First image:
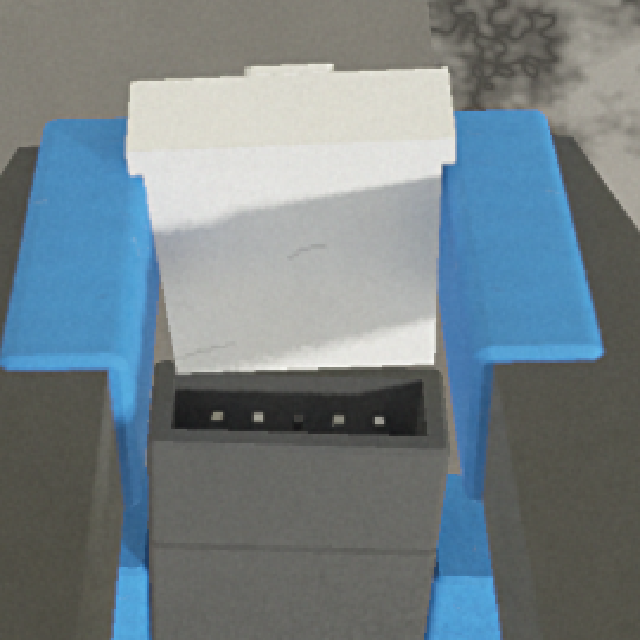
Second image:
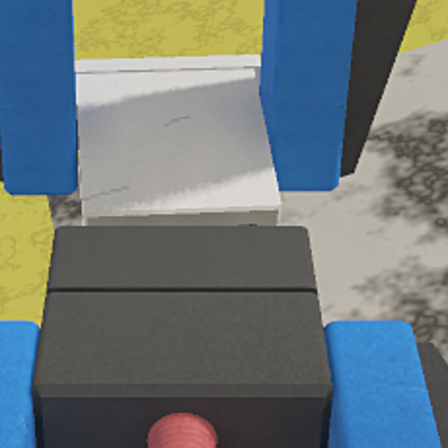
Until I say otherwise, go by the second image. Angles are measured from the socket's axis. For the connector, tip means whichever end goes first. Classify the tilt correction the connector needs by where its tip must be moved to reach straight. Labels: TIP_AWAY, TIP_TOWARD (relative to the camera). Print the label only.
TIP_TOWARD

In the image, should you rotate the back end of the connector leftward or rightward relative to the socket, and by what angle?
Rightward, 5°
